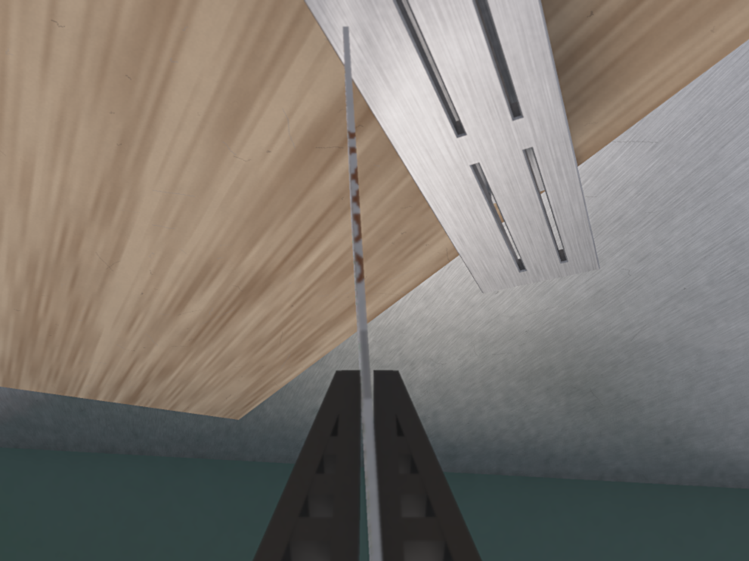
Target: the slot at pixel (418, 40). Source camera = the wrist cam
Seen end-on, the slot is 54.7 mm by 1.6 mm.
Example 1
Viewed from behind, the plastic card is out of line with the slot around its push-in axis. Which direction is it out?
Clockwise
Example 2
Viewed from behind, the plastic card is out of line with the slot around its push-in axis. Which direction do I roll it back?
Counterclockwise
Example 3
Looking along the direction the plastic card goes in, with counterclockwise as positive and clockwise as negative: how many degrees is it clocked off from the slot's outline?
-25°
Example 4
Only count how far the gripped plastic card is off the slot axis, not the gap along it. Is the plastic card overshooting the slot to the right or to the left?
left
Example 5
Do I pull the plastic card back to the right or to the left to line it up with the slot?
right
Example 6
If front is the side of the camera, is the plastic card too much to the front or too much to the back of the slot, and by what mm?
Too much to the back, 11 mm.
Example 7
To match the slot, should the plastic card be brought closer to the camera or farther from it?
Closer
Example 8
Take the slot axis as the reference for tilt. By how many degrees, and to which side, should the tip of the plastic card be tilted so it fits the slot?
2° to the right
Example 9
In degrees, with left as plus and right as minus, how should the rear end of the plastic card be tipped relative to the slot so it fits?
+2°
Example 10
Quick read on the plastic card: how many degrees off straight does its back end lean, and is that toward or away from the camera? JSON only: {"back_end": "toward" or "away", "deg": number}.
{"back_end": "away", "deg": 6}
